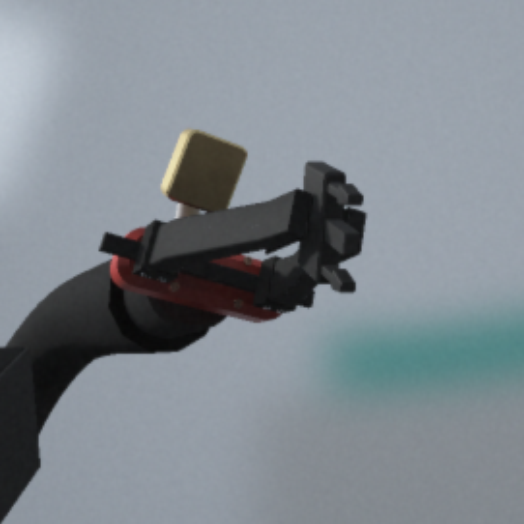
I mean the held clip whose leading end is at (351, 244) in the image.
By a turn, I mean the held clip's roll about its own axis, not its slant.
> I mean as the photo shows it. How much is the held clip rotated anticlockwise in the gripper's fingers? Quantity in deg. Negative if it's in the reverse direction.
19

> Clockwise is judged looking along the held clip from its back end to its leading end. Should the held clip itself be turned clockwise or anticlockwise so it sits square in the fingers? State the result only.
anticlockwise

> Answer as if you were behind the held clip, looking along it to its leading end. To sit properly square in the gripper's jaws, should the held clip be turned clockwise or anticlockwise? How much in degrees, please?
19° anticlockwise

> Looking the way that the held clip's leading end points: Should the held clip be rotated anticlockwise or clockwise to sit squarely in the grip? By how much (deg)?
19° anticlockwise
